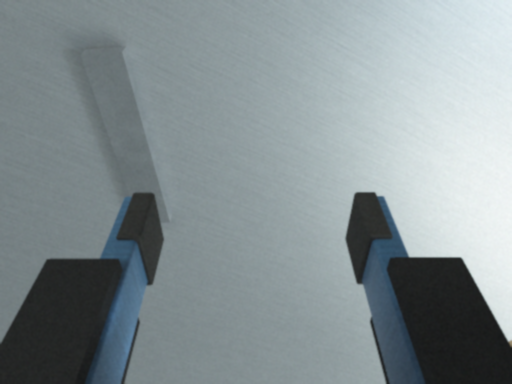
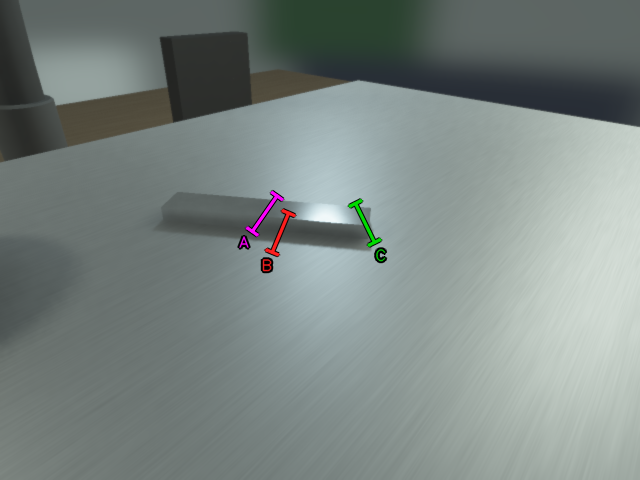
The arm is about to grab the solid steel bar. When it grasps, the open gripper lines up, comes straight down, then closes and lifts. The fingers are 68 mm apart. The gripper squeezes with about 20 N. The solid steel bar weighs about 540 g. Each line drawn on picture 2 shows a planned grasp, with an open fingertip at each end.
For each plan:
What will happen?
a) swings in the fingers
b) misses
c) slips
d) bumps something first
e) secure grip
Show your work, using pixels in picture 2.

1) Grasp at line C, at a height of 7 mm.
Open fingertips: (355, 203) and (374, 242)
Way in: clear.
The fingers overlap it by 6 mm from their tips.
Width at the pads: 35 mm
Once gripped, the pads press on it about 10° from head-on.
Weight: about 540 g
Center of mass: (267, 214), 81 mm horizontally from the middle of where it's gripped
That's more twist than the pads can resist.
Answer: a
